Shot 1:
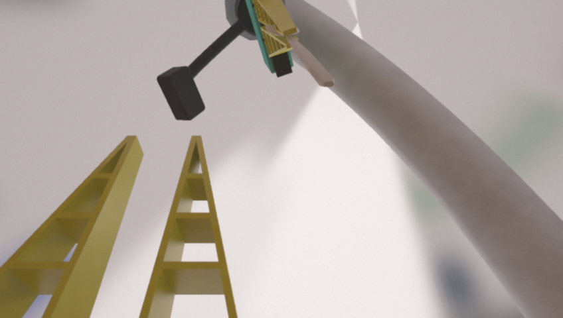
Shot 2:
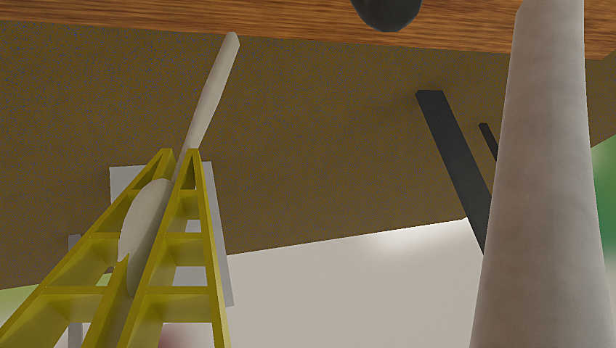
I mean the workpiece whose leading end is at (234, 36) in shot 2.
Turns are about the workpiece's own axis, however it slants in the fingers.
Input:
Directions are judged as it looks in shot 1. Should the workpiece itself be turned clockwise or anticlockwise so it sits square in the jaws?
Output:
anticlockwise
